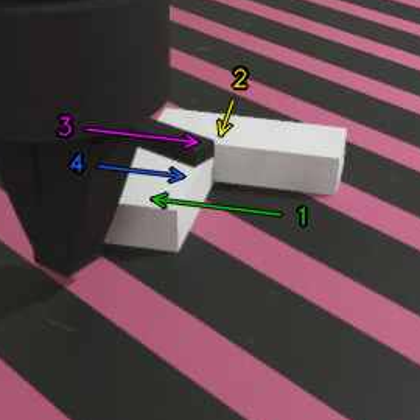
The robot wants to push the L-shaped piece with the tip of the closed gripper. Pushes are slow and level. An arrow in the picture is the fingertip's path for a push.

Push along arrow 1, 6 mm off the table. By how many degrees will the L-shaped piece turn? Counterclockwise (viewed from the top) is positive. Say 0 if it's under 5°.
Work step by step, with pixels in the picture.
The push goes from (280, 214) to (153, 199).
In the picture, it goes mostly left.
The center of mass is at (215, 165). Projected to the push's height, it's at (215, 171).
The push's line passes below the center of mass.
Pushing left, below the center of mass, turns it clockwise.
Answer: -30
